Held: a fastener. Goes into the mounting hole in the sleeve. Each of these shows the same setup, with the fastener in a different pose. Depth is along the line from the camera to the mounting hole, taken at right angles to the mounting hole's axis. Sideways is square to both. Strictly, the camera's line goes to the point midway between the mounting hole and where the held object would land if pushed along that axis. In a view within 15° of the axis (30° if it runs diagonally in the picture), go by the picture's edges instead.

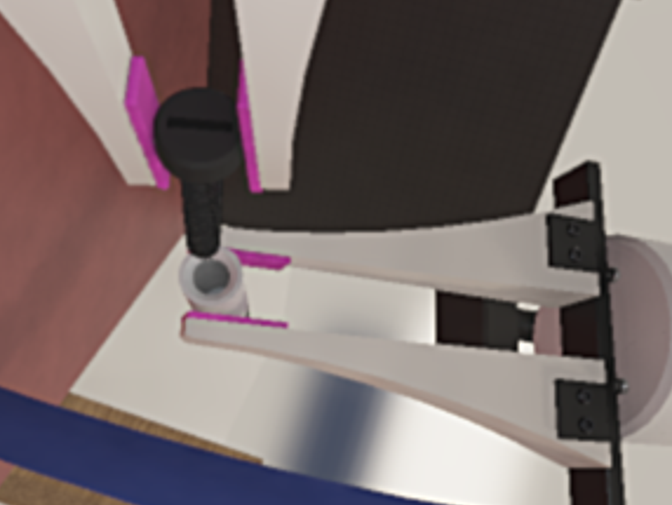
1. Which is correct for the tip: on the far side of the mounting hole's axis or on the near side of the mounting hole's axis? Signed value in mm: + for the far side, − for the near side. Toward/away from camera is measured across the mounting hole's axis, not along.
2
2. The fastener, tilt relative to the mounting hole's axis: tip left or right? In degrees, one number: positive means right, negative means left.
-6
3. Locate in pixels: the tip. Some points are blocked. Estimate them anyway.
(203, 243)

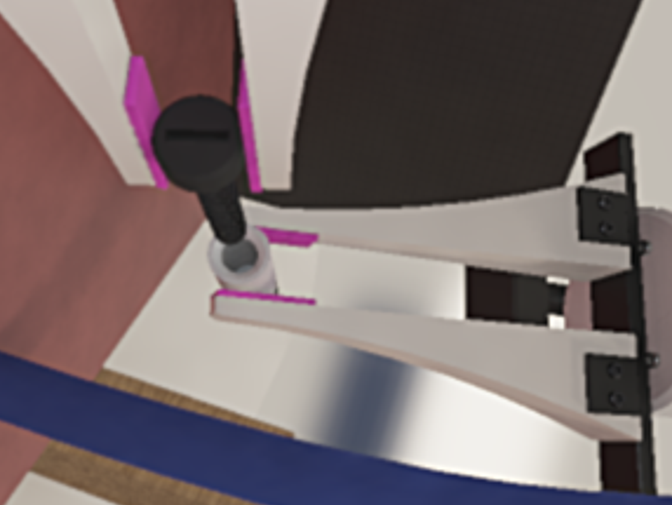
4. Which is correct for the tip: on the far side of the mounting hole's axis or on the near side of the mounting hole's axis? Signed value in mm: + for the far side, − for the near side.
0
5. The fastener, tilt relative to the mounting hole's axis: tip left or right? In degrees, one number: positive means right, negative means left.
0
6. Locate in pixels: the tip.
(230, 229)

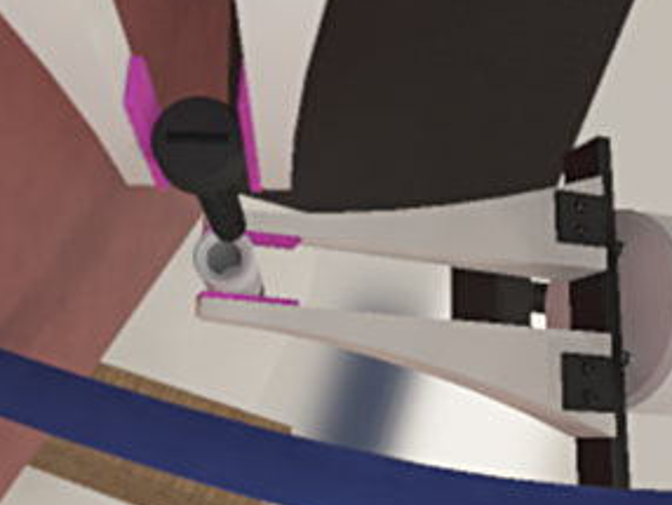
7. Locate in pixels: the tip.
(229, 226)

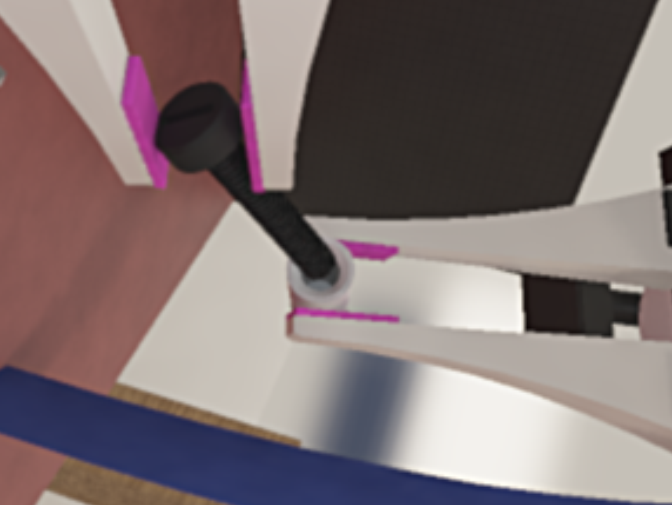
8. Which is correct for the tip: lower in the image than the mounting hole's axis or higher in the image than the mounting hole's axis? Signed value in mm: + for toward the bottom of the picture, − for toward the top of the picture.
3
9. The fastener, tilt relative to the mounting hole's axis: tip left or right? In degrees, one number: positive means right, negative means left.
26
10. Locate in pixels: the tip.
(320, 265)

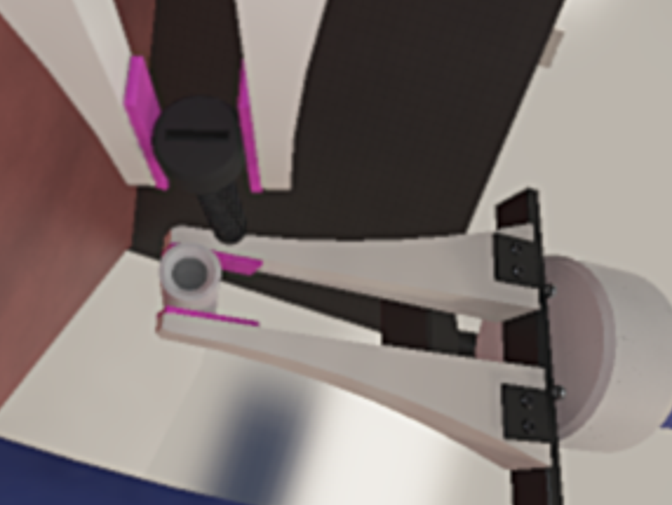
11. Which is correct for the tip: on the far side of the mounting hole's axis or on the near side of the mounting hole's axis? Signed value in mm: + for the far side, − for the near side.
1
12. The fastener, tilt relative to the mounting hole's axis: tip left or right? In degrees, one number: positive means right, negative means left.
9
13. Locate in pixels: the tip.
(230, 229)

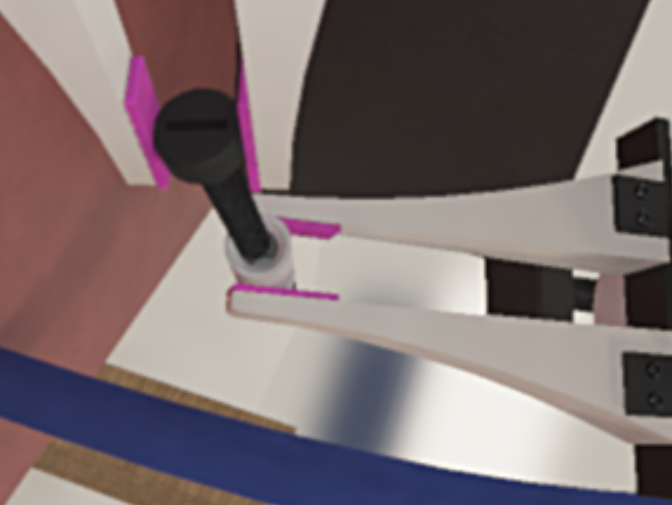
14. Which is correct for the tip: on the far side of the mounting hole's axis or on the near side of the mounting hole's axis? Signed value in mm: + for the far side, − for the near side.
-2
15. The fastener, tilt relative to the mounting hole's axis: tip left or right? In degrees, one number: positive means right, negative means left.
4
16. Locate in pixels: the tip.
(254, 244)
